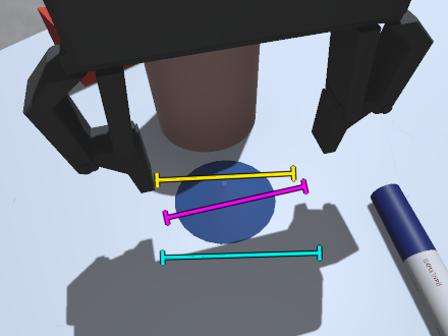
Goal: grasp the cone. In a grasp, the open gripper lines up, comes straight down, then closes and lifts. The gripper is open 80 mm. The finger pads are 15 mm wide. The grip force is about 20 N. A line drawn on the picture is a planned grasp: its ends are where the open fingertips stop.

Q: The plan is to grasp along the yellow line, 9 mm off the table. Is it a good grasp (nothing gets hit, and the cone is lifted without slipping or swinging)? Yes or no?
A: No
